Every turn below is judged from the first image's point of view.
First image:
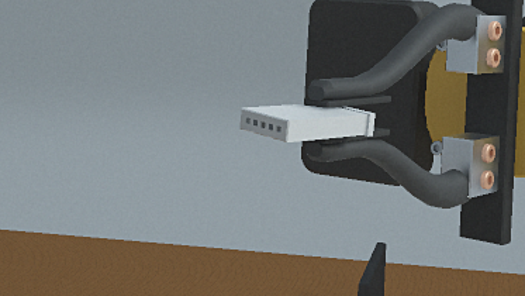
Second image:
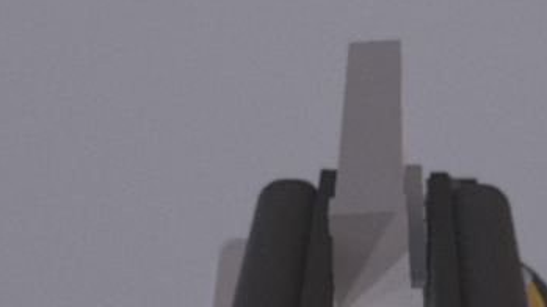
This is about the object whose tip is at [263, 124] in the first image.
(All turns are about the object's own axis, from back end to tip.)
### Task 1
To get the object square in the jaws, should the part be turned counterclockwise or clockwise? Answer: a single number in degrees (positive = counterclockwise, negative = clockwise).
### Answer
+5
